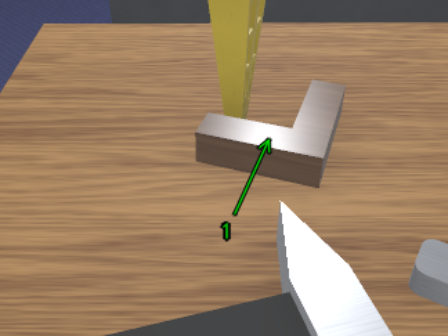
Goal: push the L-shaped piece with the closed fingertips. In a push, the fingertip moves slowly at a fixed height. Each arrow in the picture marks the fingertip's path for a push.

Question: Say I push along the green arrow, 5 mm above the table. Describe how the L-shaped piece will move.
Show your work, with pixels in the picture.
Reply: The push goes from (234, 214) to (268, 140).
In the picture, it goes mostly up.
The center of mass is at (288, 135). Projected to the push's height, it's at (287, 143).
The push's line passes left of the center of mass.
Pushing up, left of the center of mass, turns it clockwise.
Answer: It slides, and turns clockwise by about 10° (seen from above).
